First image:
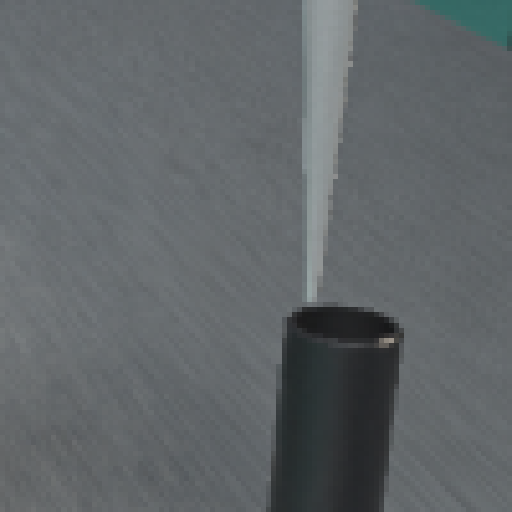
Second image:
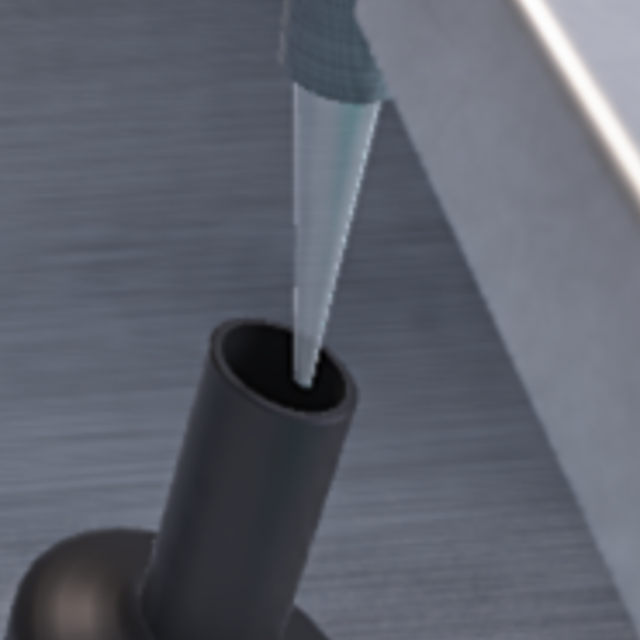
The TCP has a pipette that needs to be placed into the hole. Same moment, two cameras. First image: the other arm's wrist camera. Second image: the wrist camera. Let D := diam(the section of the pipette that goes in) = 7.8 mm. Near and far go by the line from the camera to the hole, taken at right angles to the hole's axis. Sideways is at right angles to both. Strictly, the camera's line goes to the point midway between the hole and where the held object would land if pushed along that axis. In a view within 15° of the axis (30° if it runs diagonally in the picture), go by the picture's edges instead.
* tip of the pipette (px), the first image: (311, 301)
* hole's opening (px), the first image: (344, 323)
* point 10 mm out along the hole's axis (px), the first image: (351, 248)
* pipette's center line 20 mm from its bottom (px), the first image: (320, 143)
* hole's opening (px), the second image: (282, 366)
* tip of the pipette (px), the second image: (302, 380)
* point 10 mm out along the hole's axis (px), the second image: (302, 301)
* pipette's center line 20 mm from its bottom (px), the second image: (318, 244)
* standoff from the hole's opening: 0.28 cm
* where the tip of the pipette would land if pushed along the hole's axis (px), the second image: (296, 398)
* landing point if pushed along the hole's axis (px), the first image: (309, 322)
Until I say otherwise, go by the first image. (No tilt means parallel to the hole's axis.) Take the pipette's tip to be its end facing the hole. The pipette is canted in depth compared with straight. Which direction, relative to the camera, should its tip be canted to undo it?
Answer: Away from the camera
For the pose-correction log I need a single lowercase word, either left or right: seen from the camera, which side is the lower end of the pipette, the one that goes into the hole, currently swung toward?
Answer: right
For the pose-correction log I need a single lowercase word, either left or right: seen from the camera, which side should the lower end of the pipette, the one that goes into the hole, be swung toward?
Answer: left
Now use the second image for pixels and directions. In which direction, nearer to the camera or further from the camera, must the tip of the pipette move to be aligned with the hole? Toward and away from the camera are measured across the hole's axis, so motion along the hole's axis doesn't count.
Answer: further
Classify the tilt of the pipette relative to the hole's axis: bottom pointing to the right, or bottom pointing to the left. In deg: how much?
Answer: 6.0 degrees right
